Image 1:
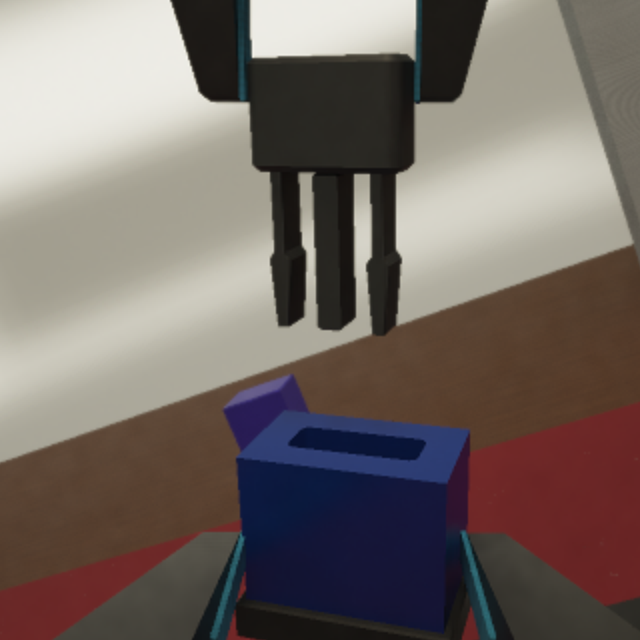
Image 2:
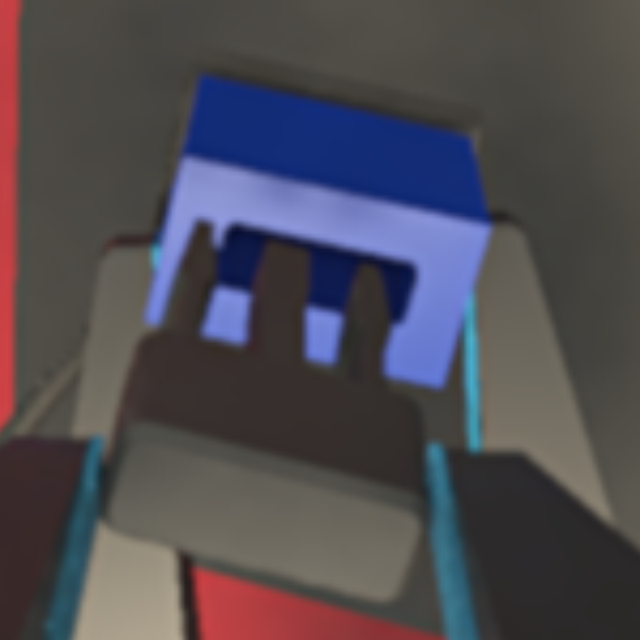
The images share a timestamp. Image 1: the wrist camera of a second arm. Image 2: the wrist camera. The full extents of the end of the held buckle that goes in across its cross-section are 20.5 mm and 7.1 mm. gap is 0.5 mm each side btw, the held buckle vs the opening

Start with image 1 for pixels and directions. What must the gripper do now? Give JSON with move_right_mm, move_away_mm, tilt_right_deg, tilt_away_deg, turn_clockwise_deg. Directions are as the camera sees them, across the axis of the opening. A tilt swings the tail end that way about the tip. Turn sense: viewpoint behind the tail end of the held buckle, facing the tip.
{"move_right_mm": 2.8, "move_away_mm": -8.8, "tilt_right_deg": 0, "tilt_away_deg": 0, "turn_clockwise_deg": -3}
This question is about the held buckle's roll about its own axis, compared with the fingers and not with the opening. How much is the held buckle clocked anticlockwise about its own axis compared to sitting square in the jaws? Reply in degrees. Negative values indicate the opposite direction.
-15
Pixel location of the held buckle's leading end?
(337, 325)
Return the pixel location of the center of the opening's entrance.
(356, 443)
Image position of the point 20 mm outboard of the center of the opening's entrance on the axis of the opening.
(354, 324)
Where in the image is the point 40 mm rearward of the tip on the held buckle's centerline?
(330, 67)
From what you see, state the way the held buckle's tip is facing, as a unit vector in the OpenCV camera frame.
[0.02, 0.95, 0.33]
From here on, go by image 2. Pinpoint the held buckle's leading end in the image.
(278, 274)
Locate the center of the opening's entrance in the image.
(315, 274)
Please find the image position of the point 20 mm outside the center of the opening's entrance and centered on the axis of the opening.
(314, 366)
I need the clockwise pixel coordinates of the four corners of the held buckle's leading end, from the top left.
(195, 216), (380, 267), (359, 330), (176, 280)
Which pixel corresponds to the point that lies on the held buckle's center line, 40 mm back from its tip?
(264, 509)
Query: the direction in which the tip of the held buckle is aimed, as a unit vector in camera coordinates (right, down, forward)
[0.04, -0.34, 0.94]
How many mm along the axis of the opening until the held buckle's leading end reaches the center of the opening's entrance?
17.3 mm
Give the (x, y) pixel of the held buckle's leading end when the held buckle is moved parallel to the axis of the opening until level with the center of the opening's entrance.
(282, 202)
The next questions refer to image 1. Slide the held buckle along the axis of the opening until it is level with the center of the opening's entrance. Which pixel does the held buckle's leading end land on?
(339, 421)
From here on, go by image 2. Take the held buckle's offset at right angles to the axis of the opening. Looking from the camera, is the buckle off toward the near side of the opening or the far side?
Near side
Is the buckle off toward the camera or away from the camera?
toward the camera
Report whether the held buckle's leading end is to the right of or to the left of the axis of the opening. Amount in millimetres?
left, 3.8 mm
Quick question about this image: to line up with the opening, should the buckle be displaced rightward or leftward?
It should be displaced rightward.
